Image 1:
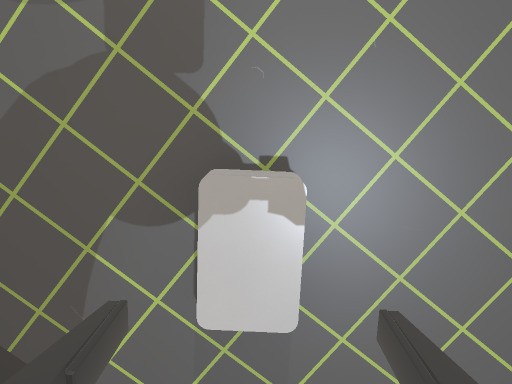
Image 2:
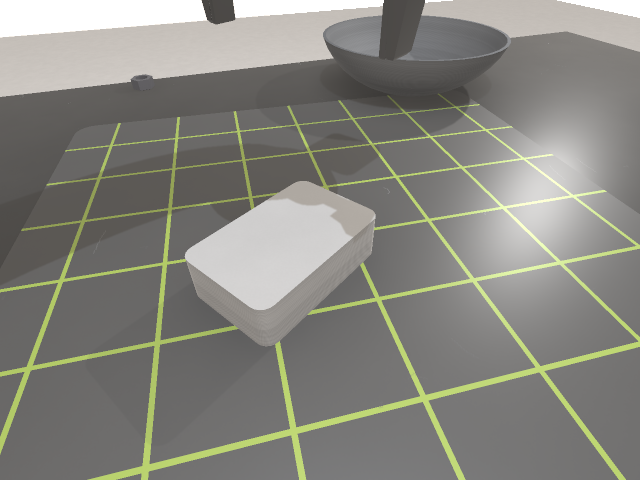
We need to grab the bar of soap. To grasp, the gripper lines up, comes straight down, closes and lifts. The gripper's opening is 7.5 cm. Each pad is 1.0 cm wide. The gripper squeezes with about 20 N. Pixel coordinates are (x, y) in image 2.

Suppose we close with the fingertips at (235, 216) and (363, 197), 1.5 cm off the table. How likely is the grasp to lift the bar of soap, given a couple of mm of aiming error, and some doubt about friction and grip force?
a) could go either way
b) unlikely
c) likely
b
